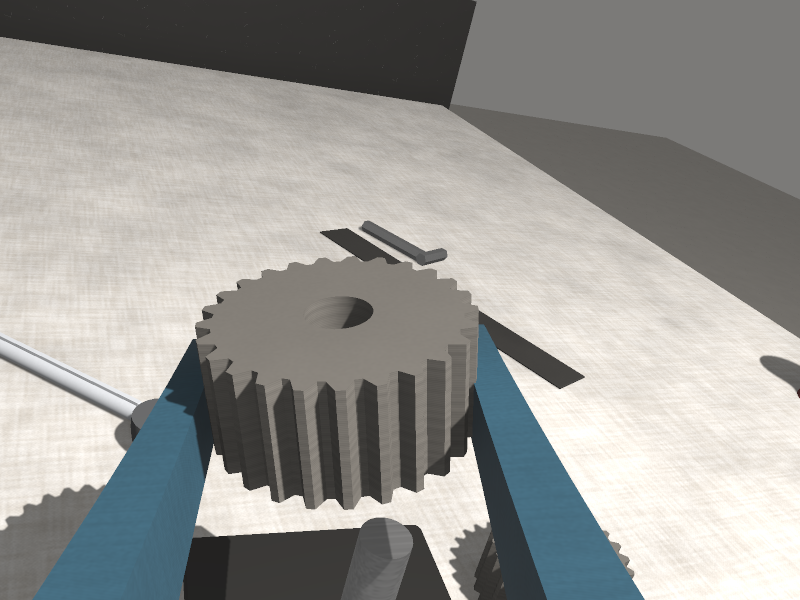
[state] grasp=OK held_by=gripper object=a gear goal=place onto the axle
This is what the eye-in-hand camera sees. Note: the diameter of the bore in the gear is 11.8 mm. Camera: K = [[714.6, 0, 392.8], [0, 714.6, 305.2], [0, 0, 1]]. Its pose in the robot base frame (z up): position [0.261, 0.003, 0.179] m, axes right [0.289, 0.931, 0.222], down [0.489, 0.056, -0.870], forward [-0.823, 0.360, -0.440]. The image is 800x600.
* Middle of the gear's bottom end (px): (345, 418)
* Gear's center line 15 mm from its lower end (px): (340, 346)
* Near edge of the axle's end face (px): (382, 557)
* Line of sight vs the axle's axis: 46°
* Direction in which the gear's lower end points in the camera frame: [0.03, 0.89, 0.46]
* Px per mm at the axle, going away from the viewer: 3.6
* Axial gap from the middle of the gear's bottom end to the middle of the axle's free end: 28 mm
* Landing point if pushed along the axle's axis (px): (318, 531)
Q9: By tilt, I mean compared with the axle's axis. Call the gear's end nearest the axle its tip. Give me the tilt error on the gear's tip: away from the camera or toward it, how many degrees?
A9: Away from the camera, 3°
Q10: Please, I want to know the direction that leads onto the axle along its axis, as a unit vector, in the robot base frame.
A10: [0.00, 0.00, -1.00]
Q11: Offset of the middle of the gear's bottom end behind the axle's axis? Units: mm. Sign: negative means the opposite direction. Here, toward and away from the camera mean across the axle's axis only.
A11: -4
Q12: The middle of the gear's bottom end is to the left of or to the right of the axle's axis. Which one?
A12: Left
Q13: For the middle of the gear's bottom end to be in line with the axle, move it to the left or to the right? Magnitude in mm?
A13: 13 mm right
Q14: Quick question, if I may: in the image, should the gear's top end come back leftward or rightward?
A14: It should come back 14° rightward.
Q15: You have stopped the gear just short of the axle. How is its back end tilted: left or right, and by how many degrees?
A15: Left, 14°
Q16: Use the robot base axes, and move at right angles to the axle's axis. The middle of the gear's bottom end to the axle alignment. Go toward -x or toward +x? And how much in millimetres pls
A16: 3 mm +x
